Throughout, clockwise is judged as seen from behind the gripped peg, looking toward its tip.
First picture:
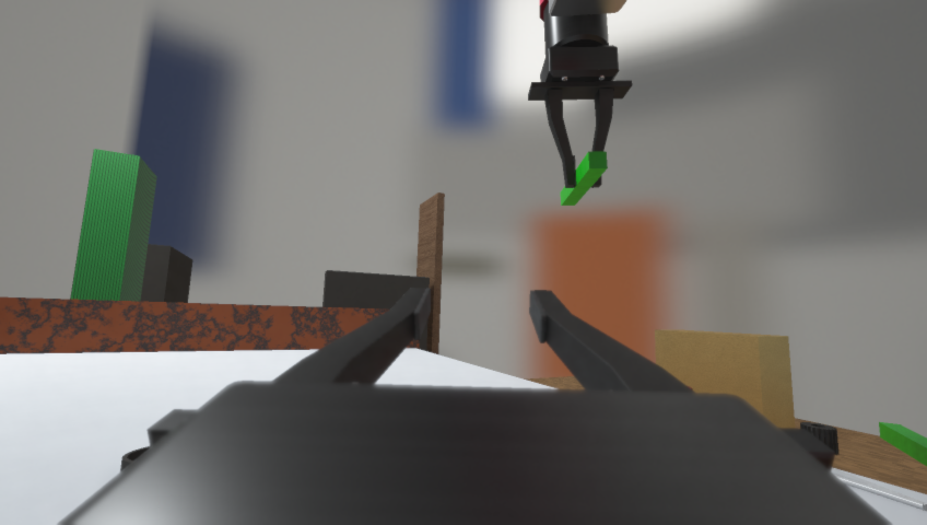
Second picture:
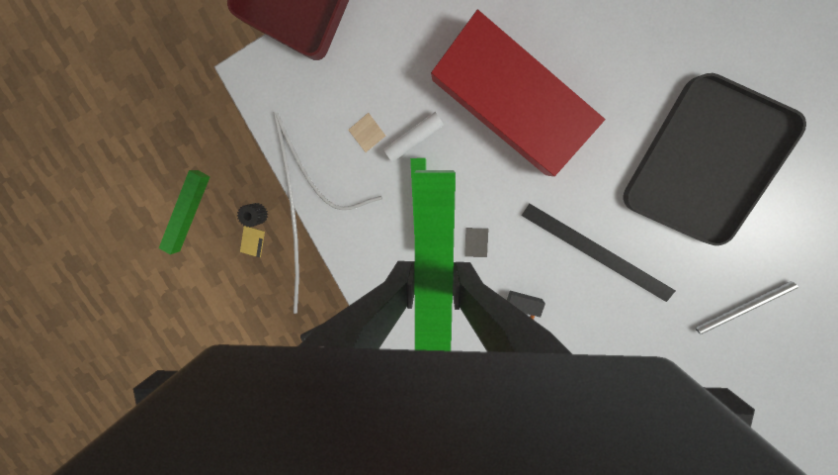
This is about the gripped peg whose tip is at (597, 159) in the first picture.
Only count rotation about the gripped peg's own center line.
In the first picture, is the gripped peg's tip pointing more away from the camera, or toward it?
toward
